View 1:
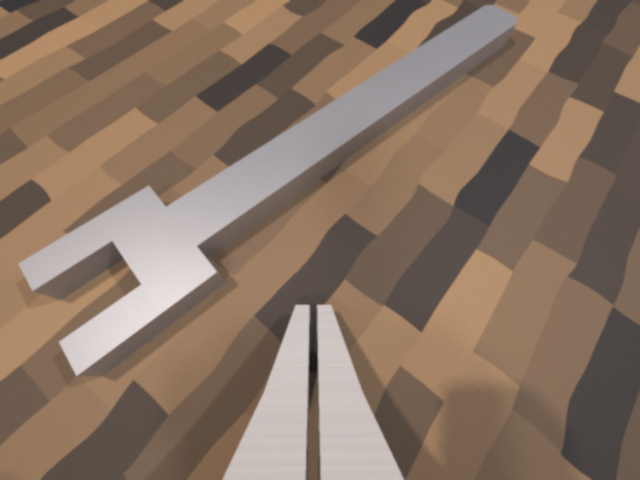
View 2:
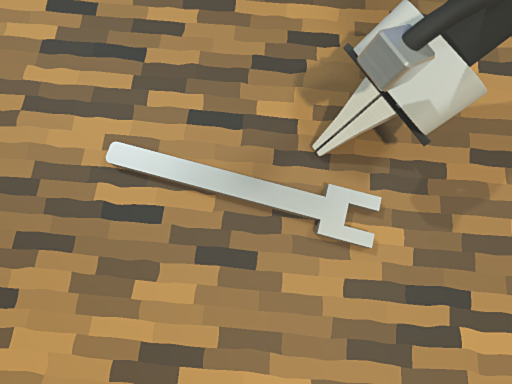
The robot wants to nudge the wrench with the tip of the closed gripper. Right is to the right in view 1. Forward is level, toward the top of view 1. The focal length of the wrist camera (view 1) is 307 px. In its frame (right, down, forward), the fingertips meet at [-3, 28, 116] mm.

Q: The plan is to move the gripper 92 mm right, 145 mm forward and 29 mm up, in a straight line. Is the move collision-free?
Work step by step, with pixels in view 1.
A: Path of the gripper's tip: [313, 313] to [502, 7]
Height above the table: 4 mm to 33 mm
Nothing is in the way.
Answer: Yes.

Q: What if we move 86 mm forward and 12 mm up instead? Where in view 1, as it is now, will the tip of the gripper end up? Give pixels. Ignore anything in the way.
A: [315, 120]
